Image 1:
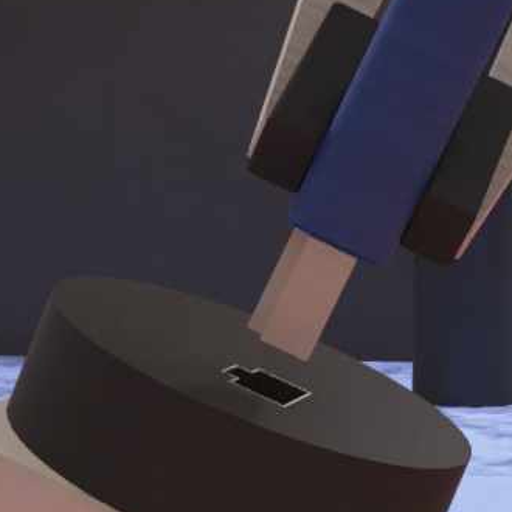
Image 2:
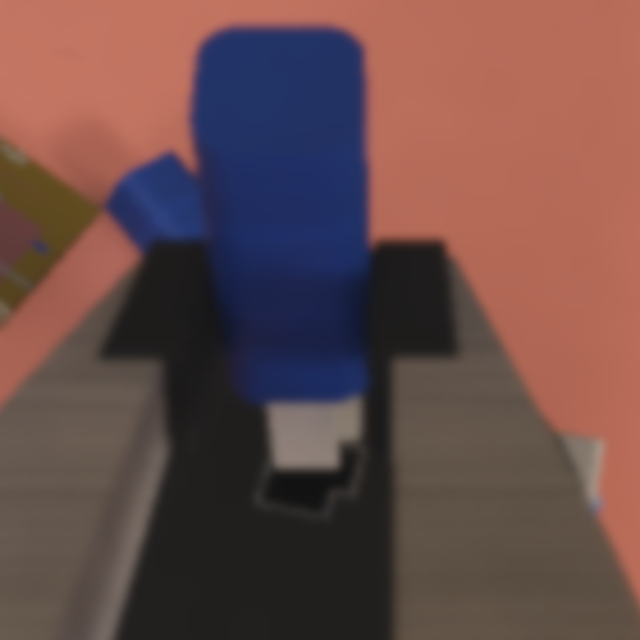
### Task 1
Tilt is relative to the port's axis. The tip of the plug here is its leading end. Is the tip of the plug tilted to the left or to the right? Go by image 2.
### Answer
The tip is tilted to the right.

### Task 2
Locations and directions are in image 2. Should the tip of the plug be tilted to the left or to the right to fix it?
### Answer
The tip should be tilted to the left.

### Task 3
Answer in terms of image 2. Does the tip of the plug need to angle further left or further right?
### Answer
Further left

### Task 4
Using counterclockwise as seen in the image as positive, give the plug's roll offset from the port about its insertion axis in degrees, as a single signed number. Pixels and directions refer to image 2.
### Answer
12

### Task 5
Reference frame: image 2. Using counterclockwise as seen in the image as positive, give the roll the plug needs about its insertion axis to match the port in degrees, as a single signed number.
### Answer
-12

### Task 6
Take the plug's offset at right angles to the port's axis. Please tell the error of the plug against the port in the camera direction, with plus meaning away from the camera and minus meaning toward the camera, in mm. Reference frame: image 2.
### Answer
+1 mm

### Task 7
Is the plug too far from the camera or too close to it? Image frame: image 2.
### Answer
Too far from the camera, by 1 mm.
